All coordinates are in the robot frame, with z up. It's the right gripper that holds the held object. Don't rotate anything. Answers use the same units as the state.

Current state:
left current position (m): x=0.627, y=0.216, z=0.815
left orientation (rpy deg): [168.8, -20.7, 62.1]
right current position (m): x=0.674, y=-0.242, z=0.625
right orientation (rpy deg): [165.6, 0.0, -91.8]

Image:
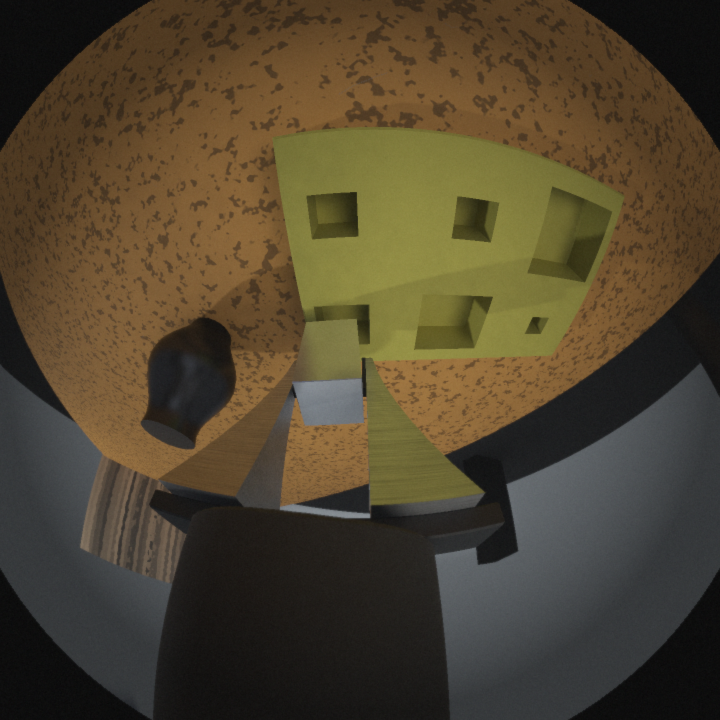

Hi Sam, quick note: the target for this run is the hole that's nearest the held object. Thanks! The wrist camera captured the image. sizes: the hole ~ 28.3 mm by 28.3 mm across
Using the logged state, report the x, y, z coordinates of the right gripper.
x=0.674, y=-0.242, z=0.625

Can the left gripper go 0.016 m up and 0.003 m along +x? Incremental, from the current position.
x=0.003, y=0.000, z=0.016

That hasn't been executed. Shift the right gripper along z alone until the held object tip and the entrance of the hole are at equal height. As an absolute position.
x=0.674, y=-0.242, z=0.612
